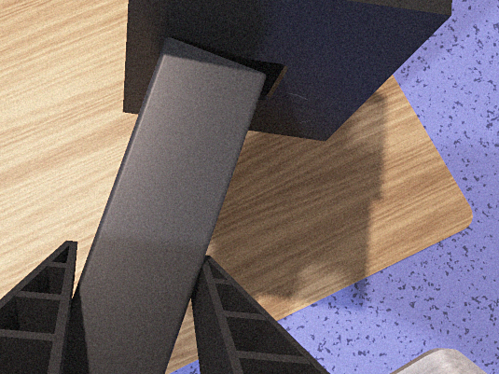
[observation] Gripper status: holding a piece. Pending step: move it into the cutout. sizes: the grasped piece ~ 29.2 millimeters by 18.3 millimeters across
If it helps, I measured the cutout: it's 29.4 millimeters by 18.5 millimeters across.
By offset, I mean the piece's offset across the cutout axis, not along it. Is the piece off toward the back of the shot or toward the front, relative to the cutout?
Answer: Toward the front
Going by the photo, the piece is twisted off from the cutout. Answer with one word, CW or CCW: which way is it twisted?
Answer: CW
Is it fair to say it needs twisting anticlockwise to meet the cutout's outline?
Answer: Yes
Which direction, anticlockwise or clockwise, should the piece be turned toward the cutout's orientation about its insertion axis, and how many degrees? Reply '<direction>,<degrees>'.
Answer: anticlockwise,3.6
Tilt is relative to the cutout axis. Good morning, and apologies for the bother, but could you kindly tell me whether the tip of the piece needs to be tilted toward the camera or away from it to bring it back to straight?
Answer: Away
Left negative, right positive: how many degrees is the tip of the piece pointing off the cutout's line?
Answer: 12.0°
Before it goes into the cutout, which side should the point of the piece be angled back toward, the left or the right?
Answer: It should be angled back toward the left.
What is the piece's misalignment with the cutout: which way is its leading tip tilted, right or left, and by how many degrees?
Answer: Right, 12.0 degrees
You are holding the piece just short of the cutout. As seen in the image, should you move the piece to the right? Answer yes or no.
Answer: Yes
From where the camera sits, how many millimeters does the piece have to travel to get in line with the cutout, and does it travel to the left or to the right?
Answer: 5.3 mm, to the right
